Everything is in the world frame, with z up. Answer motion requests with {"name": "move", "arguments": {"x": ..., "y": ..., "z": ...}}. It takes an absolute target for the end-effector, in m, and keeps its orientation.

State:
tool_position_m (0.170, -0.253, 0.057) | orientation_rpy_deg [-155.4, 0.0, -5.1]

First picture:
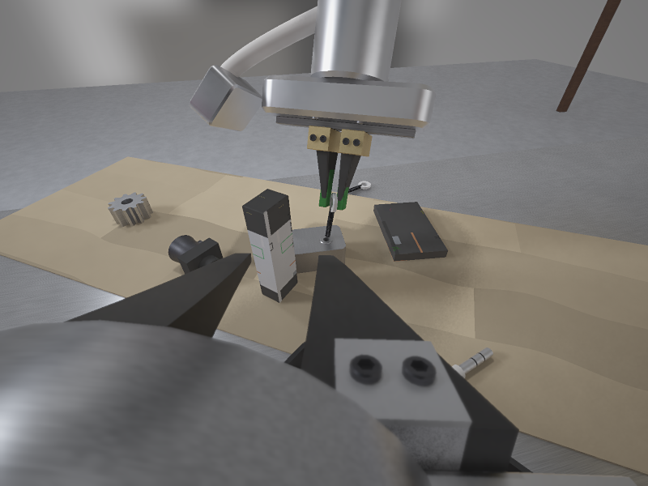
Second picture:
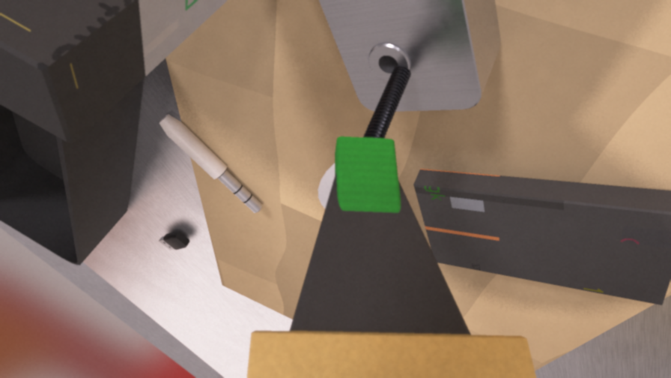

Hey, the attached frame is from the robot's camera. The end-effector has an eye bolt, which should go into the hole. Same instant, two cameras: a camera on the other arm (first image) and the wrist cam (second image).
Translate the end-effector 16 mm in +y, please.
{"name": "move", "arguments": {"x": 0.170, "y": -0.237, "z": 0.057}}
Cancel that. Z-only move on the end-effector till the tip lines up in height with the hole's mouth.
{"name": "move", "arguments": {"x": 0.170, "y": -0.253, "z": 0.056}}
